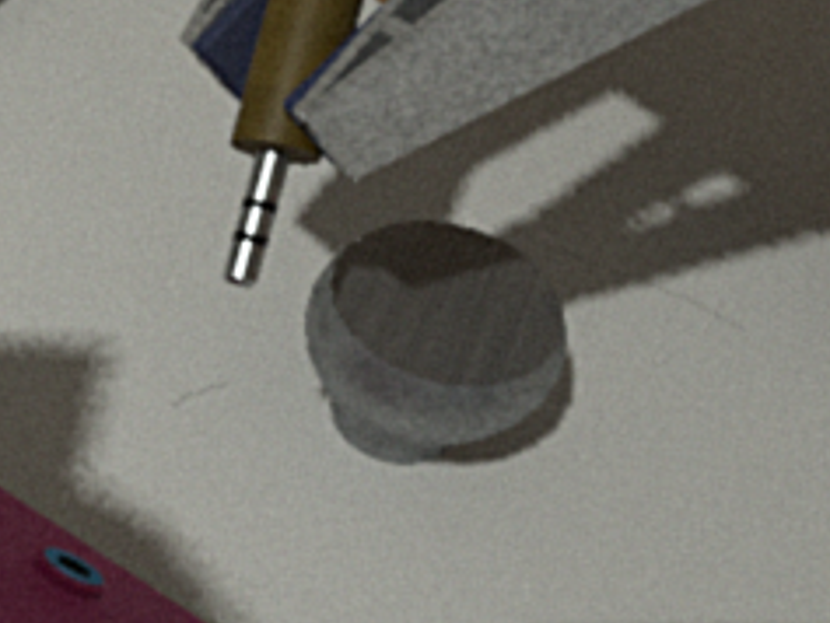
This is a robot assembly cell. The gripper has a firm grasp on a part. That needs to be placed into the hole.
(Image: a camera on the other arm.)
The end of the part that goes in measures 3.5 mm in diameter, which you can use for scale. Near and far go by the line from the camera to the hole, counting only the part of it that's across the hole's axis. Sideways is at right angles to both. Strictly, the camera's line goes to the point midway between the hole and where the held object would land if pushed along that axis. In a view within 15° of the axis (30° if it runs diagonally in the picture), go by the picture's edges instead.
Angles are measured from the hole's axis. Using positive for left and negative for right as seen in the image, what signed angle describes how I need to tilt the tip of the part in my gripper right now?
14°
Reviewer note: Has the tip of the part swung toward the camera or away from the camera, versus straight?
The tip has swung 13° toward the camera.
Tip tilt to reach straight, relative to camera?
13° away from the camera.
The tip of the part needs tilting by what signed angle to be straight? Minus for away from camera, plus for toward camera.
-13°
